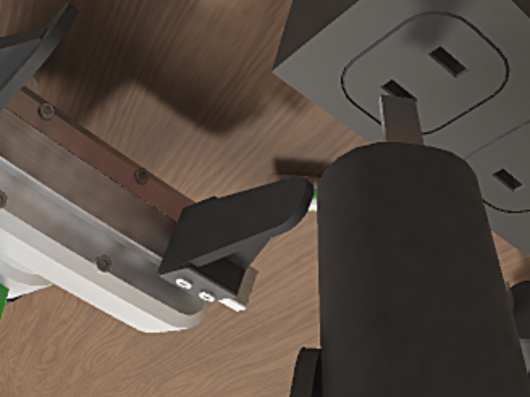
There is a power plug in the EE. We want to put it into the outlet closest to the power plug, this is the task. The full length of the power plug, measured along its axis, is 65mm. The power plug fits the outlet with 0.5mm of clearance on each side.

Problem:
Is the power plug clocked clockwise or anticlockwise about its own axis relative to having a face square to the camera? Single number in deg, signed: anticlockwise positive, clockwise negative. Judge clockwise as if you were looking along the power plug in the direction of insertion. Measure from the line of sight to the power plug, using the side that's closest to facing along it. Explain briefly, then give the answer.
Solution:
Across its tip, its midline runs from (371, 124) to (405, 129)
Square to the camera, that would run from (371, 129) to (405, 124)
So it's rolled about 19° clockwise
So: -19
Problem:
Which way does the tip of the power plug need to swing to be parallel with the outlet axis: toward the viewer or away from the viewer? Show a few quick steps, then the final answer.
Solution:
If it were straight, the power plug would be seen about 46° from end-on
It's seen about 38° from end-on
Its back end leans 46 - 38 = 8° toward the viewer, so its tip points away from the viewer
So: toward
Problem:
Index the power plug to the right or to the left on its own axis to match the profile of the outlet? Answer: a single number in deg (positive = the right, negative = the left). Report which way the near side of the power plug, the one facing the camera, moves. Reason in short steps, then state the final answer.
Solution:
Across its tip, its midline runs from (371, 124) to (405, 129)
Matched to the outlet, that would run from (376, 117) to (400, 136)
So it's rolled about 32° to the left
So: 32
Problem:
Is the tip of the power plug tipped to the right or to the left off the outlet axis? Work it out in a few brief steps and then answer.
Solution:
Tip at (388, 127)
50 mm back along its center line: (421, 355)
If it were straight, that would be at (363, 382)
The difference has a component of 55.1 px to the right
At about 7.34 px/mm, that's 55.1 / 7.34 = 7.5 mm
Its back end leans asin(7.5 / 50) = 9° that way, so its tip points to the left
So: left
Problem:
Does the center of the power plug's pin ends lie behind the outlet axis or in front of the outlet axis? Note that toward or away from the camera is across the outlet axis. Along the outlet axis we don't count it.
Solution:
behind
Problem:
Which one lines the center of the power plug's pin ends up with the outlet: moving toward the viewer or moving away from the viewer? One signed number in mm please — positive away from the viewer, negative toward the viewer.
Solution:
-1.5
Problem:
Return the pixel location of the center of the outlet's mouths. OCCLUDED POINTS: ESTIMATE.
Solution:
(424, 78)
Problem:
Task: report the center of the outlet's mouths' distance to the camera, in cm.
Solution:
13.9 cm
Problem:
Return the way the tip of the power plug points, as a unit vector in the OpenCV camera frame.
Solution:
[-0.11, -0.64, 0.76]
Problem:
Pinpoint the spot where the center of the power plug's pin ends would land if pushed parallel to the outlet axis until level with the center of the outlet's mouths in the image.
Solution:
(393, 81)
